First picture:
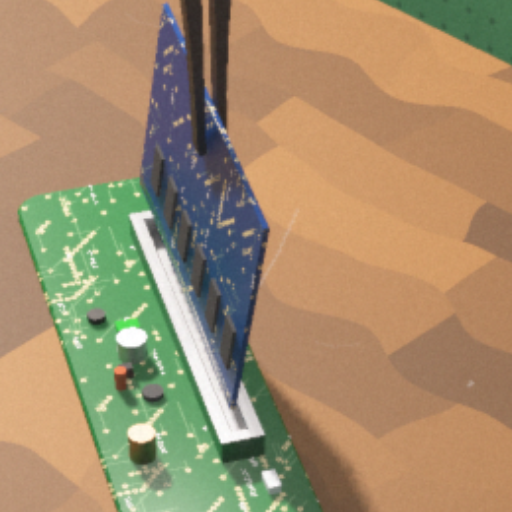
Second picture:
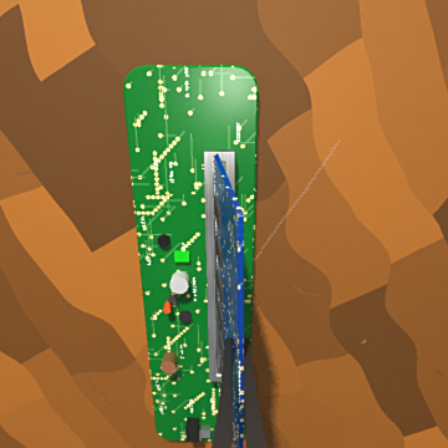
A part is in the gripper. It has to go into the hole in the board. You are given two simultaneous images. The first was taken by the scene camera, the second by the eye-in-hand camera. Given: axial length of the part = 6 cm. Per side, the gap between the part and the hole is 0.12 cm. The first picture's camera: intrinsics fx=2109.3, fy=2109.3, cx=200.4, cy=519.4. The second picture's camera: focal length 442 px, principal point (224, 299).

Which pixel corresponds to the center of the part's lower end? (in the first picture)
(184, 290)
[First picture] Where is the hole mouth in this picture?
(192, 317)
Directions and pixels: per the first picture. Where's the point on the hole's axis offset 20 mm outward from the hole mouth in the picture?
(190, 257)
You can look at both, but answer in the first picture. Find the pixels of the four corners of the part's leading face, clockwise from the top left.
(141, 188), (146, 187), (233, 403), (227, 404)
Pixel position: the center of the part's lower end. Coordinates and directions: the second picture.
(219, 271)
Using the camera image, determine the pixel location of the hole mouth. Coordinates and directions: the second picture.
(220, 281)
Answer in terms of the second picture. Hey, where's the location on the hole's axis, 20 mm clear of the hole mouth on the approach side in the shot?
(219, 302)
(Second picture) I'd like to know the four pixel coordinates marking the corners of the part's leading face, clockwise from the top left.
(213, 159), (217, 159), (223, 357), (220, 358)
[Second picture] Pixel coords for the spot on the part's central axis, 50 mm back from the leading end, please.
(236, 349)
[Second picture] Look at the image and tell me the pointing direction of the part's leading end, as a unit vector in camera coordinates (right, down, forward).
[-0.12, -0.53, 0.84]
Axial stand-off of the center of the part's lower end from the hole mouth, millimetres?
4.7 mm
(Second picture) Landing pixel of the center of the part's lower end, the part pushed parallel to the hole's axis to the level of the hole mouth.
(219, 267)
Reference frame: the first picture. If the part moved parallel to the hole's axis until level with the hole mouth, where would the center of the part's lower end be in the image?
(185, 304)
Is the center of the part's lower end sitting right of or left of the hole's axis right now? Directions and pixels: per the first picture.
left
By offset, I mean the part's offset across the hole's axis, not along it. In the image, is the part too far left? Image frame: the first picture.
Yes
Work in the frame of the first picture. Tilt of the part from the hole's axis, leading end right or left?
left
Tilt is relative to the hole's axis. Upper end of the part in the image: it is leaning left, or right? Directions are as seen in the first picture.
right
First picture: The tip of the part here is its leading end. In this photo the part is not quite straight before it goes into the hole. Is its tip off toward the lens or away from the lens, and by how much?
Away from the lens, 4°
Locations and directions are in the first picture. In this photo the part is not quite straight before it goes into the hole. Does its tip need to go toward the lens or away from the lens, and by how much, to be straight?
Toward the lens, 4°
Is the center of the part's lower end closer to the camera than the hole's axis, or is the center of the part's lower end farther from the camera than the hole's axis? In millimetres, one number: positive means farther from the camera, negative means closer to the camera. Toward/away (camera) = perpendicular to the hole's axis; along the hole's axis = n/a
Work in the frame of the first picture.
5.9
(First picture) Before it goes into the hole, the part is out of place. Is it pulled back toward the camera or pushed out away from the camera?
Pushed out
